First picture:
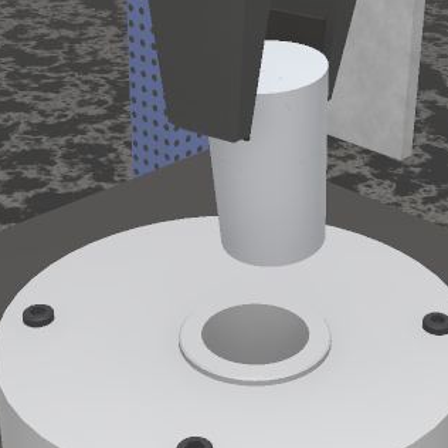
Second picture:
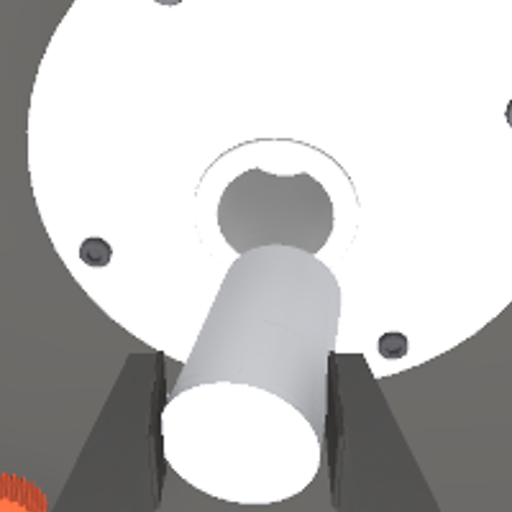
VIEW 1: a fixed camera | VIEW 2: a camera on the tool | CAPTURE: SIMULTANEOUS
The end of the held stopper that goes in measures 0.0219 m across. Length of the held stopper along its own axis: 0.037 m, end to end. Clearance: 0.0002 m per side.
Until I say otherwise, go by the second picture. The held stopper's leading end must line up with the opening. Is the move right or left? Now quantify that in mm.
Left, 2.5 mm

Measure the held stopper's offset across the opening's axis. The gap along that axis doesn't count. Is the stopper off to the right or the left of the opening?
It's off to the right.

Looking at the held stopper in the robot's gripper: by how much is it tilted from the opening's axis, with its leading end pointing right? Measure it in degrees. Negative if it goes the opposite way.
+7

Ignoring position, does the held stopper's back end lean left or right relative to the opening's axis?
Left

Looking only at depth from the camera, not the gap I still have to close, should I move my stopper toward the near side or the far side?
Toward the near side.

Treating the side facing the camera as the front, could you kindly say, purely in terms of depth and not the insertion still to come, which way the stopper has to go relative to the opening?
Toward the front

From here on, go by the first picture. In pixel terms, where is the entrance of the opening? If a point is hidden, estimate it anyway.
[255, 332]

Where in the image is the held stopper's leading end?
[273, 236]

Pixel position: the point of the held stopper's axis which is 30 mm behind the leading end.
[266, 100]

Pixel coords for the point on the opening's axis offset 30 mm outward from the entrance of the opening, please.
[258, 202]

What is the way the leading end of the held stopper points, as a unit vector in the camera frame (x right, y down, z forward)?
[0.01, 0.87, 0.50]

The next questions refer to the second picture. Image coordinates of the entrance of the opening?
[275, 217]

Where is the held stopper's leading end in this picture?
[281, 296]

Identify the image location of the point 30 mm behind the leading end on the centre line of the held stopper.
[247, 413]

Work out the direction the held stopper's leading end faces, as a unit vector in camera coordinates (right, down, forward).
[0.20, -0.60, 0.78]

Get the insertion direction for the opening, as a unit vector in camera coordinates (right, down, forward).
[0.08, -0.62, 0.78]

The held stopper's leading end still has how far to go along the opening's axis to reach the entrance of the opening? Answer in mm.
22.2 mm

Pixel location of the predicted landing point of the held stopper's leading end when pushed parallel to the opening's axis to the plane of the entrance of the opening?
[287, 227]

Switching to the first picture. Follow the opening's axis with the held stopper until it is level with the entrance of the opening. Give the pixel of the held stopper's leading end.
[270, 330]

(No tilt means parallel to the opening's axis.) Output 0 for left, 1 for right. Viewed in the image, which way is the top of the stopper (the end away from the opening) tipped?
0

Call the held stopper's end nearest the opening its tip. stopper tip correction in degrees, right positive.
-4
